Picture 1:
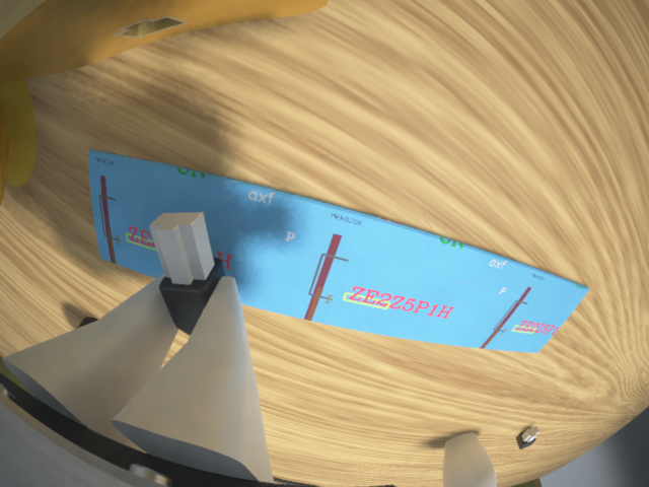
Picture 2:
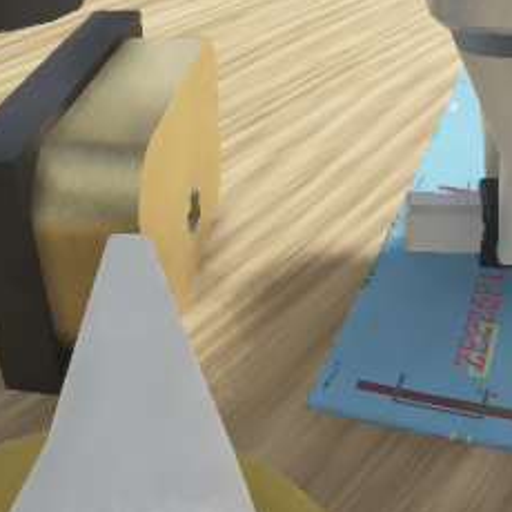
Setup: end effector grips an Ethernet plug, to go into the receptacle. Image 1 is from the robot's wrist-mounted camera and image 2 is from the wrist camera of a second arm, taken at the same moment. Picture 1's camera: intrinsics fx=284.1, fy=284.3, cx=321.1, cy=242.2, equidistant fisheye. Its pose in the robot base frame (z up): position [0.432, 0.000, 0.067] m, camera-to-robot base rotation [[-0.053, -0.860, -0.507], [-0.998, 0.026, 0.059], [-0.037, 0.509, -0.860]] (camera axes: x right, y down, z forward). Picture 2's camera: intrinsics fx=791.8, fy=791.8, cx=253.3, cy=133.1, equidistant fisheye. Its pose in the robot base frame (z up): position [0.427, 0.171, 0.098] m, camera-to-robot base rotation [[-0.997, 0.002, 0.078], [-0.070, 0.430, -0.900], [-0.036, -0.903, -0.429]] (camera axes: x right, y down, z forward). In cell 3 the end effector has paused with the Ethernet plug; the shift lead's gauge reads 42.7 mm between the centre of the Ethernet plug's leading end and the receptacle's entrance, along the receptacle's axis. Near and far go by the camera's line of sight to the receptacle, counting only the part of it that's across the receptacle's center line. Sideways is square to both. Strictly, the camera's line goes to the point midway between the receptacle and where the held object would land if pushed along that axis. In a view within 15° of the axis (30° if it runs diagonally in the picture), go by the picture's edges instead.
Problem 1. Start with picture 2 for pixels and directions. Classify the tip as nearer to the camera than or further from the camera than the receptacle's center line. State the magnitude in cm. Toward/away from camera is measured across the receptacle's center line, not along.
0.00 cm
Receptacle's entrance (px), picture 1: (151, 27)
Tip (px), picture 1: (175, 218)
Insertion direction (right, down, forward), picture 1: [0.00, -0.86, -0.51]
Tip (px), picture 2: (405, 221)
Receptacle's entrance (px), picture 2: (193, 215)
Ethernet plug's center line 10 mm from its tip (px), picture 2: (454, 222)
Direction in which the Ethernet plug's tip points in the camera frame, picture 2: [-0.99, -0.02, 0.13]
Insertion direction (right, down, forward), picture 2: [-0.99, -0.02, 0.12]
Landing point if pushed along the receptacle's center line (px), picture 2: (193, 215)
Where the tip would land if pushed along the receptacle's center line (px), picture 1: (151, 27)
